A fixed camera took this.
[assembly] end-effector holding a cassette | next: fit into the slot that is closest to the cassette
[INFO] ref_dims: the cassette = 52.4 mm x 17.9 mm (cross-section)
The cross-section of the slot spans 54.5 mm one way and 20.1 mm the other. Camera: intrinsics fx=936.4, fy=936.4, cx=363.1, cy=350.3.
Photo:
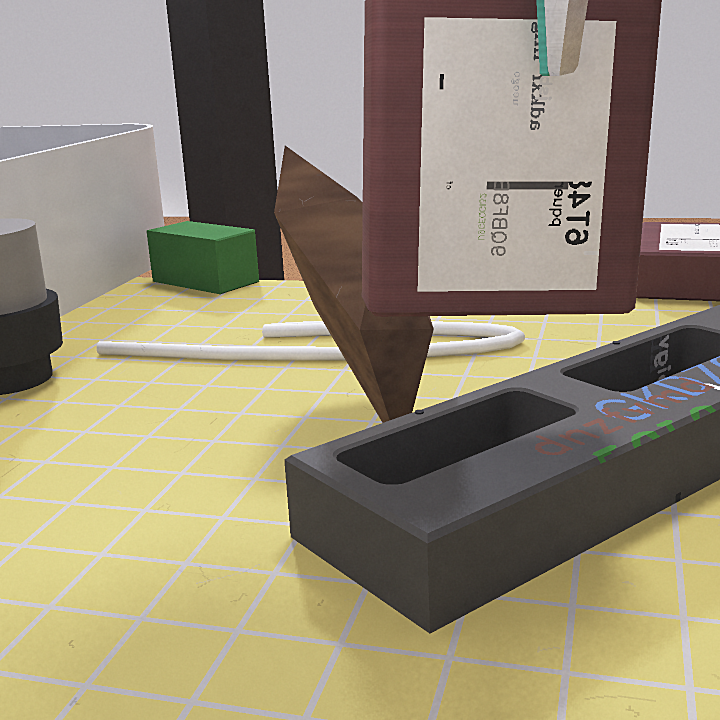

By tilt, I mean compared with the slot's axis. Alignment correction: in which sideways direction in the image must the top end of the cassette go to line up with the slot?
Left
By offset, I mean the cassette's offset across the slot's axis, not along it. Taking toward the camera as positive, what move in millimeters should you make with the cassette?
-1.8 mm
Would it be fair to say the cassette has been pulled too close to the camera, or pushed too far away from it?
pulled
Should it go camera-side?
No.
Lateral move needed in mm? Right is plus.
-7.2 mm
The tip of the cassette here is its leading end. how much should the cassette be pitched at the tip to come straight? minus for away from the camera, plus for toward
-4.3°
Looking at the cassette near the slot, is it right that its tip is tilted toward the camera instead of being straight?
Yes
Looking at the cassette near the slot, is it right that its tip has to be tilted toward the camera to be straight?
No
